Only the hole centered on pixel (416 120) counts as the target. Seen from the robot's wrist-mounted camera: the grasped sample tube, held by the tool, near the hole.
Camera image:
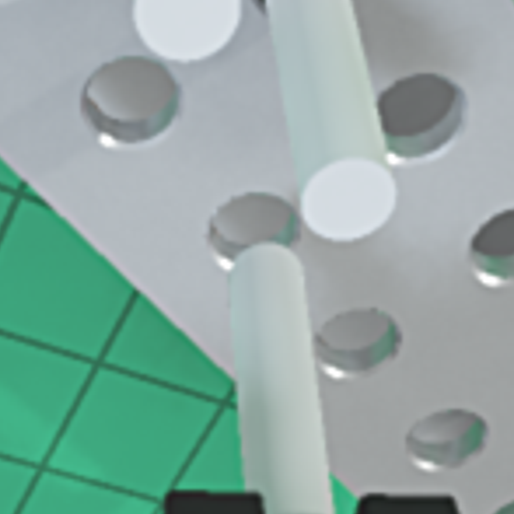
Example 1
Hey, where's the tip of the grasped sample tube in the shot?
(264, 270)

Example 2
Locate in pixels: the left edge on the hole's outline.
(371, 133)

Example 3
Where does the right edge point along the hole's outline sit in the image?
(463, 108)

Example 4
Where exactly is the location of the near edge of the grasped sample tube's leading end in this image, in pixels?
(257, 244)

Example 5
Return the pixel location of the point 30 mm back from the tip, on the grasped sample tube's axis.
(285, 470)

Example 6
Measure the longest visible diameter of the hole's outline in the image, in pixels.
97 px

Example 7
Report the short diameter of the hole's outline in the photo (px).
78 px

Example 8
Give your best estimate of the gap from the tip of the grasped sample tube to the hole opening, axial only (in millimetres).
16.1 mm

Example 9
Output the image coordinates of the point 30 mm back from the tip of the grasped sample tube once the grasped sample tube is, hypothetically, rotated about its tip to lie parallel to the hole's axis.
(292, 467)

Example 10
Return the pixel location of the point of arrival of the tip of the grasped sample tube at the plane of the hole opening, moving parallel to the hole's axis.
(252, 182)

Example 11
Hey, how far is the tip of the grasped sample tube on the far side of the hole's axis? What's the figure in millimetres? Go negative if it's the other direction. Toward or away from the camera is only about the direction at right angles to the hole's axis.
2.2

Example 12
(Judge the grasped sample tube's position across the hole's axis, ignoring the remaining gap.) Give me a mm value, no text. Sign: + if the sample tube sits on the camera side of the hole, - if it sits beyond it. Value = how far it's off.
-2.2

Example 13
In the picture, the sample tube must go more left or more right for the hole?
More right

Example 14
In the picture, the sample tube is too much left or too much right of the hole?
Too much left
